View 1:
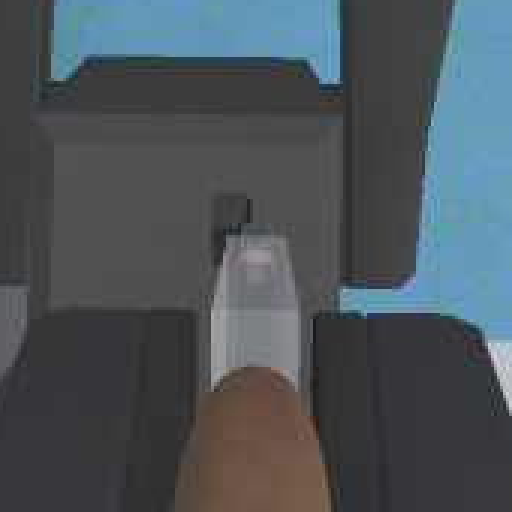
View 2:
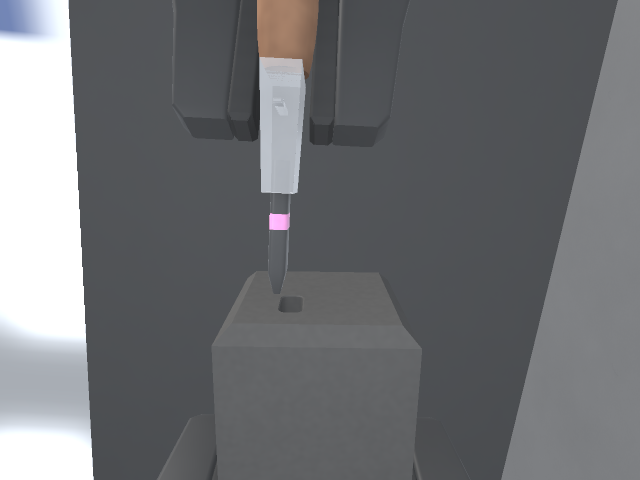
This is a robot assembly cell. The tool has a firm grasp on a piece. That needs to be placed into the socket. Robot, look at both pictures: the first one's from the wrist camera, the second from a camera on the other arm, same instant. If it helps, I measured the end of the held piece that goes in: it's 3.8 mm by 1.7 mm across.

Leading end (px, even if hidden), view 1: (256, 242)
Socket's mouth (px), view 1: (230, 231)
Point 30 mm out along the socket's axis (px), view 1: (239, 453)
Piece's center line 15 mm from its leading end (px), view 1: (254, 363)
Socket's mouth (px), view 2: (291, 303)
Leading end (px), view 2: (277, 291)
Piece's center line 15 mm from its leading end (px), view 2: (282, 140)
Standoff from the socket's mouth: 1.1 mm
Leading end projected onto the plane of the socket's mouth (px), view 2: (277, 302)
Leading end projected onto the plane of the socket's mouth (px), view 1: (256, 237)
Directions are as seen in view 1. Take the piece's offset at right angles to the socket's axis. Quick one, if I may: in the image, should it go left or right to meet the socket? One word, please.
left
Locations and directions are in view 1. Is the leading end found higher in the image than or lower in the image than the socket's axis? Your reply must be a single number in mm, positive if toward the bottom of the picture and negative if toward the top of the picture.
+0.4
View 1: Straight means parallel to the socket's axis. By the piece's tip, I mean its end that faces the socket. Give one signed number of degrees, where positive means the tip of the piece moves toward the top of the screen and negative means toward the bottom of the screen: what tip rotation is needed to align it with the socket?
-5.8
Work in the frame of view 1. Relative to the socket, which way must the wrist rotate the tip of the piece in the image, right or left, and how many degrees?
Left, 2.1 degrees
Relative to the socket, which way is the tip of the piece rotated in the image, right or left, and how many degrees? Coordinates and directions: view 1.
Right, 2.1 degrees
